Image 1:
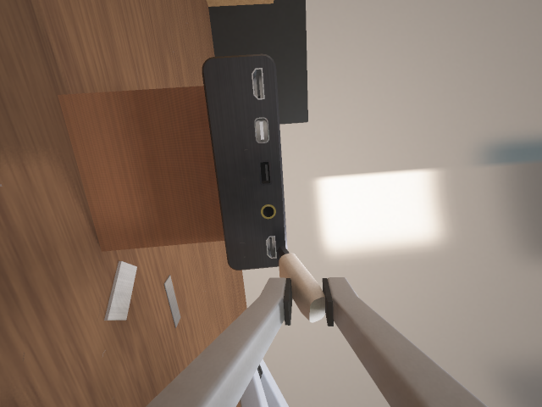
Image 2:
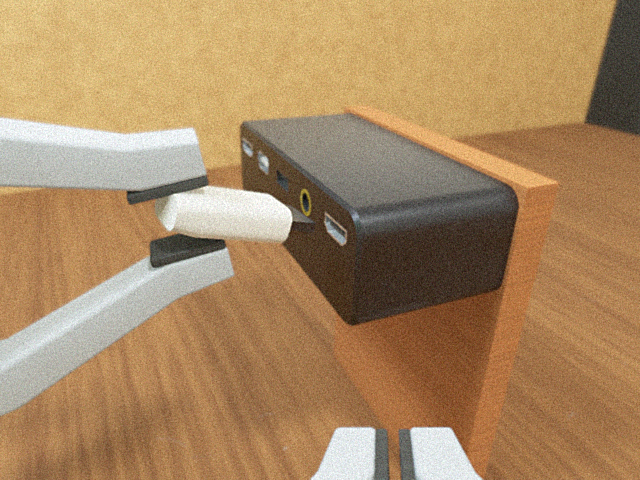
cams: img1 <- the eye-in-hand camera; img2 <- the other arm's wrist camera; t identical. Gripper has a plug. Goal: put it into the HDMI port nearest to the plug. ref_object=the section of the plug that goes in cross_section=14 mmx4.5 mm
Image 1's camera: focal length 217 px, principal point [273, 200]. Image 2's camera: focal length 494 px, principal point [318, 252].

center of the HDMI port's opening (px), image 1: [271, 247]
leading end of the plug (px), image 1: [280, 256]
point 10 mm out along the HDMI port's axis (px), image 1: [272, 254]
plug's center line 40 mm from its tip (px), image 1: [317, 309]
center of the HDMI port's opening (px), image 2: [335, 230]
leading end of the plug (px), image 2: [301, 221]
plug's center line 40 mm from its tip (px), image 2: [166, 206]
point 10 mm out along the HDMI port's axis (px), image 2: [304, 235]
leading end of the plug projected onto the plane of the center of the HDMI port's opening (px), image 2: [336, 215]
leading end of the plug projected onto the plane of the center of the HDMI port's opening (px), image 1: [278, 247]

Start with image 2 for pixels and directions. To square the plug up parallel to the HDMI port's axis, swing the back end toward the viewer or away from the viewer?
away

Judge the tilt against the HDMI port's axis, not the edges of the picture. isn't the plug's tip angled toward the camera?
no

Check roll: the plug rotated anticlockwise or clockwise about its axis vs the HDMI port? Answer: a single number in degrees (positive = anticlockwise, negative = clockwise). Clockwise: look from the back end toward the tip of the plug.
0

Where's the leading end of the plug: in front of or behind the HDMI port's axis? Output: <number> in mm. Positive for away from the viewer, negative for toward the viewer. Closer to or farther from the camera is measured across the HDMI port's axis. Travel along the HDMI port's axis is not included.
-2.7

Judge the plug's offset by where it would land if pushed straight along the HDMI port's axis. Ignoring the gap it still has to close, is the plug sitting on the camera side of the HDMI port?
Yes

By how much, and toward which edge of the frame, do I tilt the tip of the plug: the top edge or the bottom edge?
12° toward the top edge

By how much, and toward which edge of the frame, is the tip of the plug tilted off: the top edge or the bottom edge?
12° toward the bottom edge
